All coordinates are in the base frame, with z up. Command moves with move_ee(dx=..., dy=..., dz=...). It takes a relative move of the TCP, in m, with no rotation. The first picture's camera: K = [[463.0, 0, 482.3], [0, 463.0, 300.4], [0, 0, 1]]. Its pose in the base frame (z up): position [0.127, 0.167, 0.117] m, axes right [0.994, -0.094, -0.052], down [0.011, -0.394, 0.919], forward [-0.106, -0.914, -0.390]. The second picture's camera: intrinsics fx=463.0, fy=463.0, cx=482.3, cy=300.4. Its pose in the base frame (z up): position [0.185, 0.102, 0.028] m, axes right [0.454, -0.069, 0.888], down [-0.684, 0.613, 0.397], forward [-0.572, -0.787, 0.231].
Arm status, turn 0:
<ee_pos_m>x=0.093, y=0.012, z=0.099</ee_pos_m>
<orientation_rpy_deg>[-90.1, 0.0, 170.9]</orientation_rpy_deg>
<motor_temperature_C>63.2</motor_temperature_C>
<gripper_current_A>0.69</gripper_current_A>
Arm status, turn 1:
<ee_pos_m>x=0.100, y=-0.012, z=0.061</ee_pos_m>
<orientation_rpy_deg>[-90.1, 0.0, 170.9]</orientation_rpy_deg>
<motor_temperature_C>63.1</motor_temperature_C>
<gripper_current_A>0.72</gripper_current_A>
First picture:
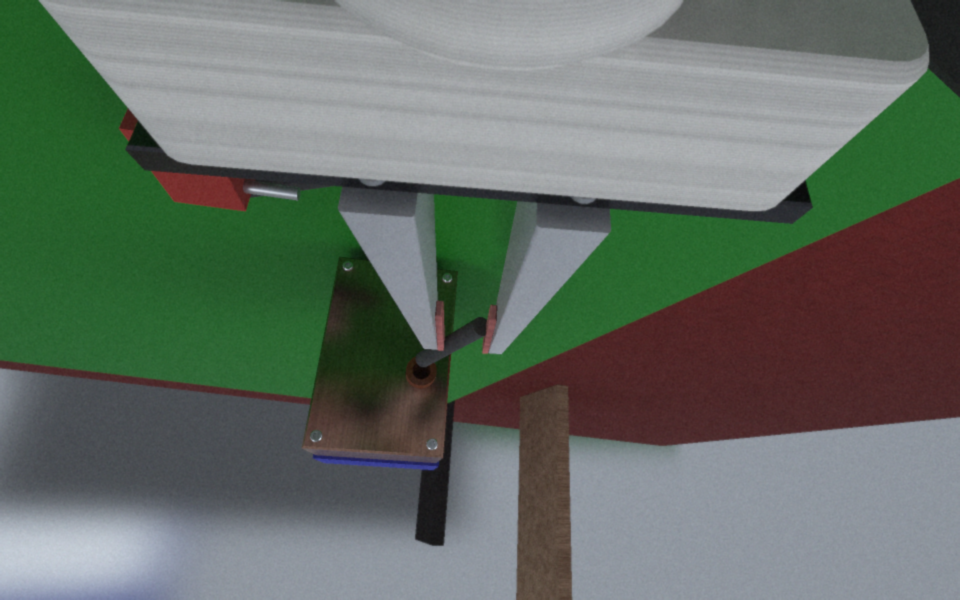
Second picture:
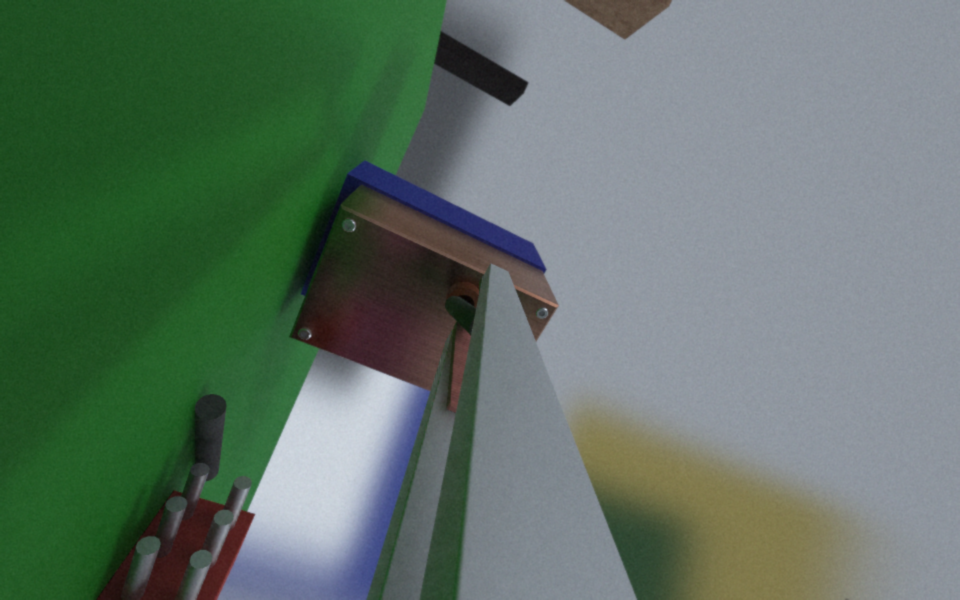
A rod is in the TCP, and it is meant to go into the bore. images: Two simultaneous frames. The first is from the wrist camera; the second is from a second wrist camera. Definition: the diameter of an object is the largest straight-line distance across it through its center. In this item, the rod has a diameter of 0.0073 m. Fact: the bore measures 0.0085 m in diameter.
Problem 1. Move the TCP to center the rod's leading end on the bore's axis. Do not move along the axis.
move_ee(dx=0.000, dy=0.000, dz=0.004)
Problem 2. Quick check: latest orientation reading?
[-90.1, 0.0, 170.9]
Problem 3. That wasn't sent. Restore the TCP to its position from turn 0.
move_ee(dx=-0.007, dy=0.024, dz=0.038)
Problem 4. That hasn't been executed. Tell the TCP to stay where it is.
move_ee(dx=0.000, dy=0.000, dz=0.000)
